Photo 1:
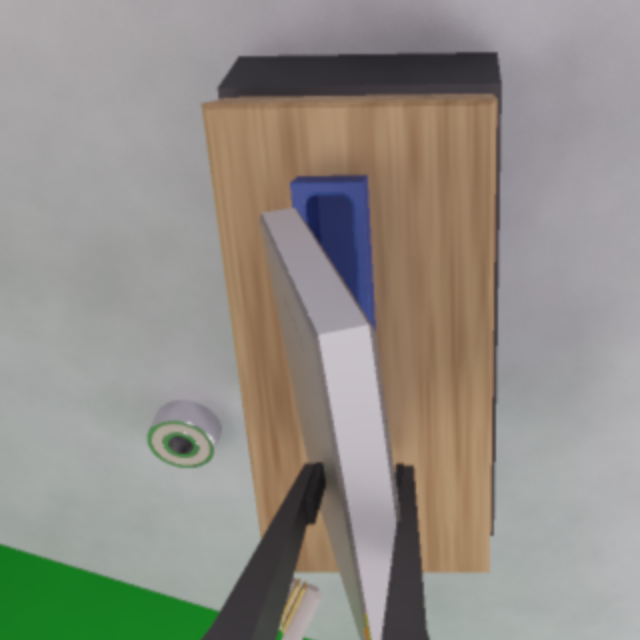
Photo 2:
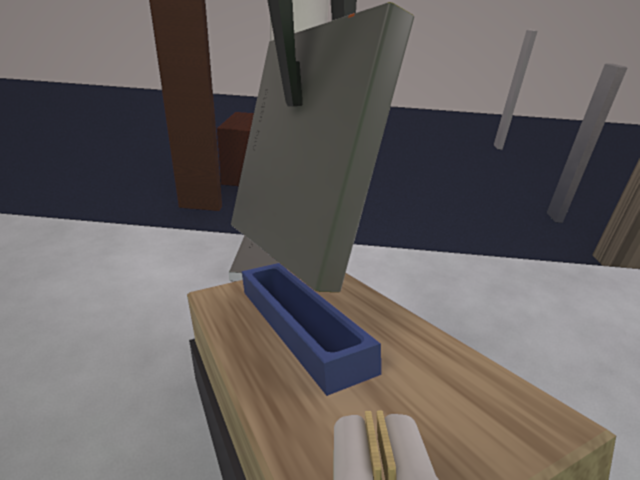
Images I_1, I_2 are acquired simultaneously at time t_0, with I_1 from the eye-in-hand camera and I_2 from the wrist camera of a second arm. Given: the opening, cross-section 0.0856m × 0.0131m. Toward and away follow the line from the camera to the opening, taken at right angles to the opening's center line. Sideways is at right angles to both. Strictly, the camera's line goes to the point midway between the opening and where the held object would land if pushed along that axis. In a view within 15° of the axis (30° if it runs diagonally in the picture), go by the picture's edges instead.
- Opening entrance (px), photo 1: (338, 339)
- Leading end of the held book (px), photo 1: (305, 358)
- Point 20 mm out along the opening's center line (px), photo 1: (328, 364)
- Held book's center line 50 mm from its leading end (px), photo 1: (340, 446)
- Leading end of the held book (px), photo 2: (275, 252)
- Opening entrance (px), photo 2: (295, 298)
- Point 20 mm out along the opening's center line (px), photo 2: (291, 252)
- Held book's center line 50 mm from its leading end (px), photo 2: (304, 125)
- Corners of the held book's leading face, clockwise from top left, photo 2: (229, 224), (249, 227), (342, 293), (315, 292)
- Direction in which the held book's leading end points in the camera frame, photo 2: [-0.24, 0.95, 0.18]
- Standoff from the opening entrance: 21 mm
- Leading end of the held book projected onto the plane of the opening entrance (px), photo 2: (280, 300)
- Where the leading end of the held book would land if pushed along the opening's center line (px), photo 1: (318, 332)
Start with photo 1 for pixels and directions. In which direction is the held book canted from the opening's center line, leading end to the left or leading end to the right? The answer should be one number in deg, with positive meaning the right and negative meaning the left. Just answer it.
-18
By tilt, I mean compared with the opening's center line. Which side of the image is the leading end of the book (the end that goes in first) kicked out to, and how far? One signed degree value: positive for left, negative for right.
18°
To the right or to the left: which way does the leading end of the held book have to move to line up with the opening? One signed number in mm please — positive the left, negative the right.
-6
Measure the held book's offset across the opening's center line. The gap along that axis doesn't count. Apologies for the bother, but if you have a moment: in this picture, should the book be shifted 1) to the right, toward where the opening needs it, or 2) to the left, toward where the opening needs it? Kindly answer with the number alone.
1
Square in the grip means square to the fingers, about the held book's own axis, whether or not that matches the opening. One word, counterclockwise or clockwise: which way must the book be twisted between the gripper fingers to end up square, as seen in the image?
clockwise
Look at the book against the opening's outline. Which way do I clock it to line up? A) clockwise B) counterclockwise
A
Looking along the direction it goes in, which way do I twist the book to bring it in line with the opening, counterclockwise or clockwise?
Twist it 4° clockwise.
